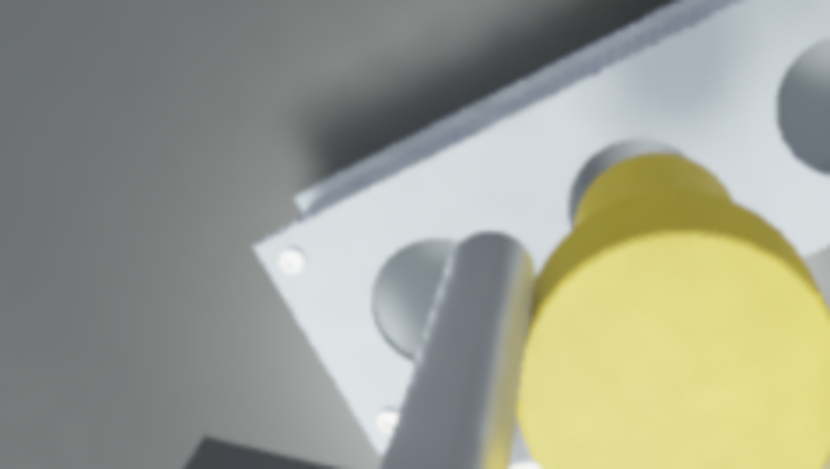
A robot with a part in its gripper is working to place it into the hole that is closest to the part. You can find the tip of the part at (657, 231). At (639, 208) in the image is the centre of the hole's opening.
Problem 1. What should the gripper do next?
Tilt the part's tail end 2° left, pivoting on its leading end. Shift the part 3 mm left and 7 mm away from the camera. Then push it straight in.
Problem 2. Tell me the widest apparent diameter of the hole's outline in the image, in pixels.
144
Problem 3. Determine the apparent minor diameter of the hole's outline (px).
137
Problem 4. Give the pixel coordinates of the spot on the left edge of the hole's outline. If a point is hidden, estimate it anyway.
(567, 206)
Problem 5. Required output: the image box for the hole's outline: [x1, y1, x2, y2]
[567, 138, 711, 276]
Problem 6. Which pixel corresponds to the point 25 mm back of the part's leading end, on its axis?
(664, 279)
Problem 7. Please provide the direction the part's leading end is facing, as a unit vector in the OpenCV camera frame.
[0.00, -0.28, 0.96]
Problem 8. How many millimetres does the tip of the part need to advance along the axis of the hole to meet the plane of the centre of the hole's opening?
36 mm
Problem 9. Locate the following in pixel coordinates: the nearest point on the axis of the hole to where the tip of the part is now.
(636, 273)
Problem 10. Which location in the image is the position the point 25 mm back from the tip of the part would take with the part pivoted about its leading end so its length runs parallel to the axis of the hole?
(656, 284)
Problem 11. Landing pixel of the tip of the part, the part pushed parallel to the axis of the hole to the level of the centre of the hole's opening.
(657, 171)
